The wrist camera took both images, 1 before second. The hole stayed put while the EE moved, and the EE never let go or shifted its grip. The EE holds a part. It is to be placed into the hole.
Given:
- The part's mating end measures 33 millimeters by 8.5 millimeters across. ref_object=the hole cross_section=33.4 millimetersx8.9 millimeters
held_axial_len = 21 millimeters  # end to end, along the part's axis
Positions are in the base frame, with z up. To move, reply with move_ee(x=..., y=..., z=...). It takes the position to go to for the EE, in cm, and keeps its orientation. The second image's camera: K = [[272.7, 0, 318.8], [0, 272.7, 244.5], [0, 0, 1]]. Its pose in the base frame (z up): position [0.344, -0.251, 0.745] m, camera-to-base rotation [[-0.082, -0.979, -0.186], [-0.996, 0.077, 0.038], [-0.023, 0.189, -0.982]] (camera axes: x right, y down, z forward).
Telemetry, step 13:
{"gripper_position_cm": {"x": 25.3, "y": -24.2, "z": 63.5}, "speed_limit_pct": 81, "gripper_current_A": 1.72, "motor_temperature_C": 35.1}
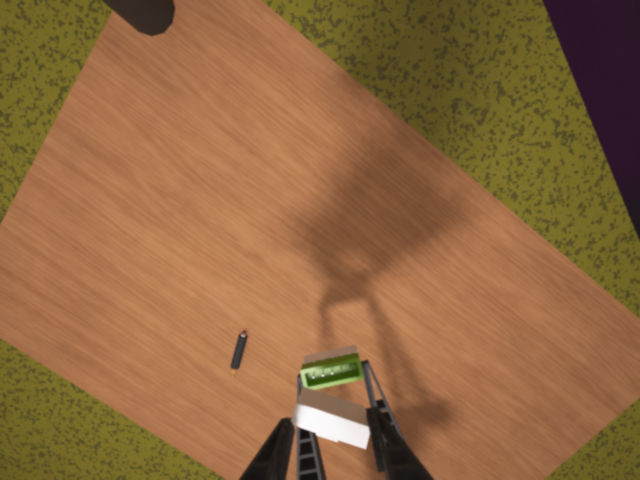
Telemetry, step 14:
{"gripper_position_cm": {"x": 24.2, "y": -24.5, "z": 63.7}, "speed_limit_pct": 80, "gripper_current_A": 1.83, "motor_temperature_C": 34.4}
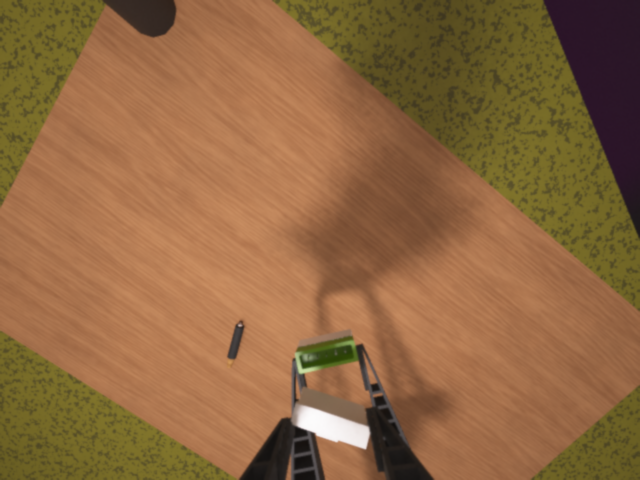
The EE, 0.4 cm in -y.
move_ee(x=24.2, y=-24.9, z=63.7)

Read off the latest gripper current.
1.83 A

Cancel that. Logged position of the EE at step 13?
{"x": 25.3, "y": -24.2, "z": 63.5}
